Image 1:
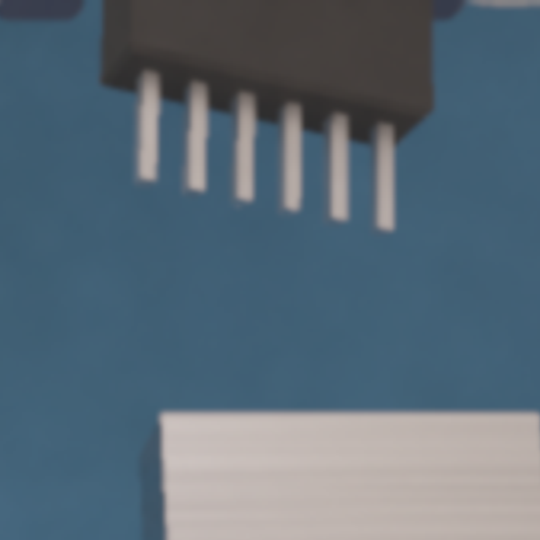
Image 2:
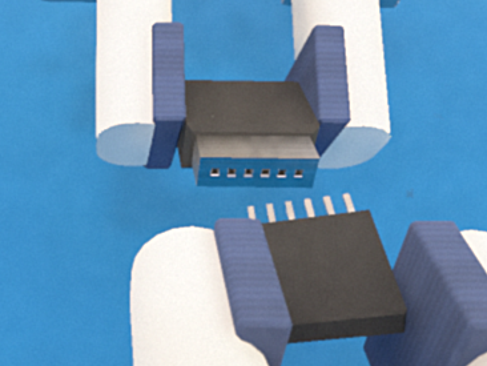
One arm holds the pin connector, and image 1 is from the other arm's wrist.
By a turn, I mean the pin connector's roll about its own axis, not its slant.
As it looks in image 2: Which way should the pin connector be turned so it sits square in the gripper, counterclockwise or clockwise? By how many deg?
13° clockwise
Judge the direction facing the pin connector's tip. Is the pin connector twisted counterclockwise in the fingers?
no
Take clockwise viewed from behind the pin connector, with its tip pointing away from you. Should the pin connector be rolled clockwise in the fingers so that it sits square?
yes
